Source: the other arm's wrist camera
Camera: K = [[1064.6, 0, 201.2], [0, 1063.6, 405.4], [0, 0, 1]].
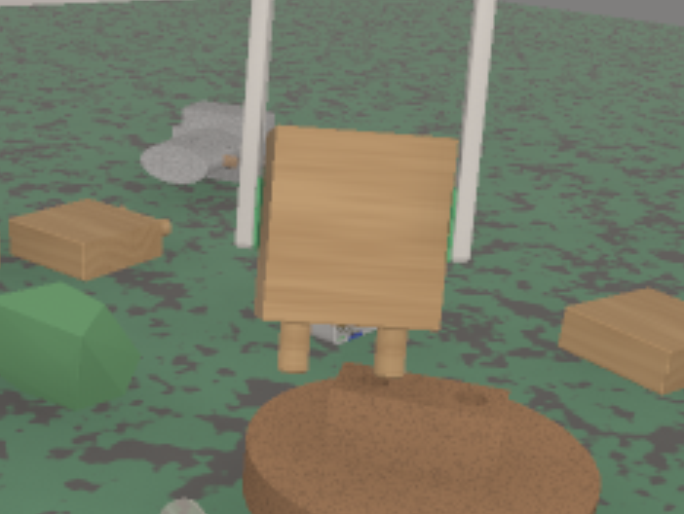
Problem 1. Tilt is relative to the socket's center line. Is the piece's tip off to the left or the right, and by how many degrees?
The right, 2°

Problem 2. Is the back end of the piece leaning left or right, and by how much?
Left, 2°

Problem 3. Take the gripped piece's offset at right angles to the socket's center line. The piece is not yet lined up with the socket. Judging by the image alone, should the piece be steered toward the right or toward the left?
Toward the right

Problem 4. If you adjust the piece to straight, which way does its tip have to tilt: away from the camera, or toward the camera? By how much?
Away from the camera, 18 degrees

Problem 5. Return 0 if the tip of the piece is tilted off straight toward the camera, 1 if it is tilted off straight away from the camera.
0

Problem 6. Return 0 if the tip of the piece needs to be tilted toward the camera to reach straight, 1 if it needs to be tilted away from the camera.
1
